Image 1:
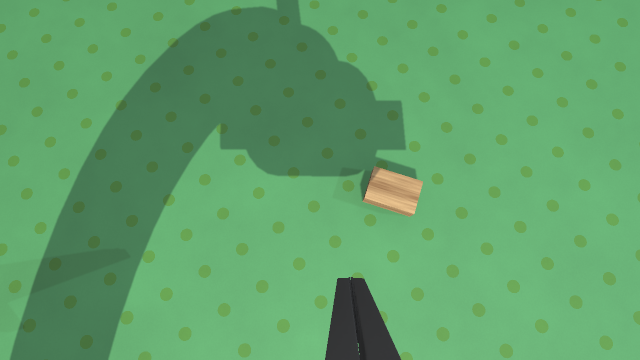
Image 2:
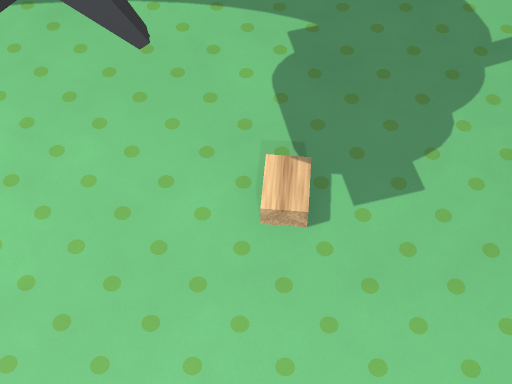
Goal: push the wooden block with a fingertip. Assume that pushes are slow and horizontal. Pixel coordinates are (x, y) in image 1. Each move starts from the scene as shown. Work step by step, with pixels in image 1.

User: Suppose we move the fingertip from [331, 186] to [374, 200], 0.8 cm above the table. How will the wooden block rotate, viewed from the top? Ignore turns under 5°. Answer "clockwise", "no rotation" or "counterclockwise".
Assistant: Center of mass: [392, 191]
Looking along the push, its line passes 0.9 cm right of the center of mass.
Pushing on the right turns it counterclockwise.
Answer: counterclockwise

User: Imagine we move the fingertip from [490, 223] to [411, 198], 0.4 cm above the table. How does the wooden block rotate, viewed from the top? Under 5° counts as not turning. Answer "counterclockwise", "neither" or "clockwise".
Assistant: Center of mass: [392, 191]
The line of the push goes through the center of mass.
That leaves almost no lever to turn it.
Answer: neither

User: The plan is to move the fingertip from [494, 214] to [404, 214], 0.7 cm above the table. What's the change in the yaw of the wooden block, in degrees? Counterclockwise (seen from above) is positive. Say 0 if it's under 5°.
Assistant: Center of mass: [392, 191]
Looking along the push, its line passes 1.4 cm left of the center of mass.
Pushing on the left turns it clockwise.
Answer: -23

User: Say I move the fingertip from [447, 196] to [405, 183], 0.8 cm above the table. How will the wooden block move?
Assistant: Center of mass: [392, 191]
Looking along the push, its line passes 0.7 cm right of the center of mass.
Pushing on the right turns it counterclockwise.
Answer: It slides, and turns counterclockwise by about 20° (seen from above).

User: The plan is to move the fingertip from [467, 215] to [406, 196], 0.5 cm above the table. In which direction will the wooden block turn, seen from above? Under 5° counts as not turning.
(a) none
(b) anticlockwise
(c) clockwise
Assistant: Center of mass: [392, 191]
The line of the push goes through the center of mass.
That leaves almost no lever to turn it.
Answer: a

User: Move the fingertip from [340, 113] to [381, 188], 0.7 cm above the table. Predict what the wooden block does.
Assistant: Center of mass: [392, 191]
Looking along the push, its line passes 0.5 cm right of the center of mass.
Pushing on the right turns it counterclockwise.
Answer: It slides, and turns counterclockwise by about 35° (seen from above).
